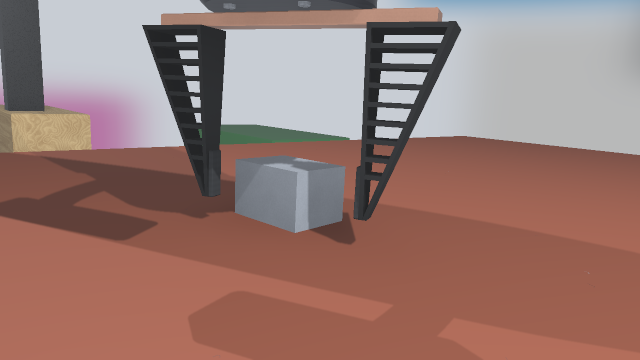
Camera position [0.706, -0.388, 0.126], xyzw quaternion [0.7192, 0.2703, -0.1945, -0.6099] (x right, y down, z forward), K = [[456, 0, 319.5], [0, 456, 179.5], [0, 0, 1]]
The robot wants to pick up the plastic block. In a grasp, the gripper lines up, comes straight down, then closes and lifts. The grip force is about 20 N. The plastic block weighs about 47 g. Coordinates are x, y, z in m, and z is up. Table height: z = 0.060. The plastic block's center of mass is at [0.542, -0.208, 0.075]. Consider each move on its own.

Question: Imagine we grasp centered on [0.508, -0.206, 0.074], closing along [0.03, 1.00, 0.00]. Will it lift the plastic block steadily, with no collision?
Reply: No

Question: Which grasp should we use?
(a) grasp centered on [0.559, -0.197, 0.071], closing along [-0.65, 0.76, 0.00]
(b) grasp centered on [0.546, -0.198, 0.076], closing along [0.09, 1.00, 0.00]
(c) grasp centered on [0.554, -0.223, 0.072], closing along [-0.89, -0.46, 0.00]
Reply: (b)

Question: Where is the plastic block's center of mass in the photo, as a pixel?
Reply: [288, 190]

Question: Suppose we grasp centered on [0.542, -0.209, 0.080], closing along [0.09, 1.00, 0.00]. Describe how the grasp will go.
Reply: It's held firmly, and lifts cleanly.

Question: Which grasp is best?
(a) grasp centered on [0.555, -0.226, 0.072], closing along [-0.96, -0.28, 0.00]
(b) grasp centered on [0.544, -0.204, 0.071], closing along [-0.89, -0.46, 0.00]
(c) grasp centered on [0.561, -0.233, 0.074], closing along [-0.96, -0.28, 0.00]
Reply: (b)
